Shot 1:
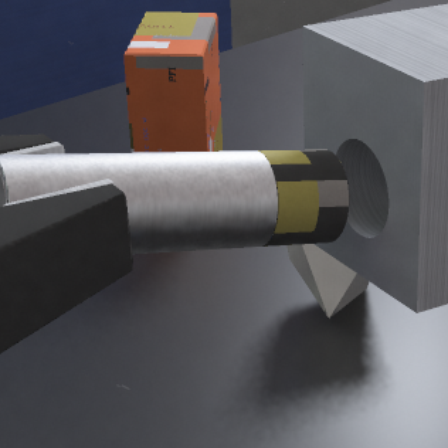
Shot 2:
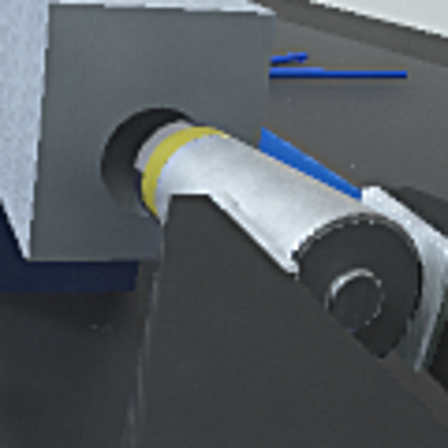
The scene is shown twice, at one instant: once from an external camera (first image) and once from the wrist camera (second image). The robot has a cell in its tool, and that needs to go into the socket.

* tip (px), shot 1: [328, 196]
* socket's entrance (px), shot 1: [360, 188]
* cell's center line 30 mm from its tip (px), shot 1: [185, 201]
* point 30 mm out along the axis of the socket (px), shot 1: [228, 219]
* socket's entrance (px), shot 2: [154, 161]
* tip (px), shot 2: [184, 173]
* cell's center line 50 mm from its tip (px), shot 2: [297, 257]
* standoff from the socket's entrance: 9 mm
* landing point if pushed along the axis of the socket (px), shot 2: [167, 156]
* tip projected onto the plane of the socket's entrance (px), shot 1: [366, 187]

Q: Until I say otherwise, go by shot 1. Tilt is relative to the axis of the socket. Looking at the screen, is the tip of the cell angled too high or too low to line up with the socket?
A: Too low

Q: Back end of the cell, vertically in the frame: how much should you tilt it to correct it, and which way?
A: 10°, down

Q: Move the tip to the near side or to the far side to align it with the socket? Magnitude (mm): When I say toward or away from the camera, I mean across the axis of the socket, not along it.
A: far side, 2 mm

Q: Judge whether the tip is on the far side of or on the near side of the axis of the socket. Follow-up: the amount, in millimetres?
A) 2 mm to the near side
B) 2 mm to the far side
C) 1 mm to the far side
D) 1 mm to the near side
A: A

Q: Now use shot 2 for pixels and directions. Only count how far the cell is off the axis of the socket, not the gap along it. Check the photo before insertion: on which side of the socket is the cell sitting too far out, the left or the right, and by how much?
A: The right, 2 mm

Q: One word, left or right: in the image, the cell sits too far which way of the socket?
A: right
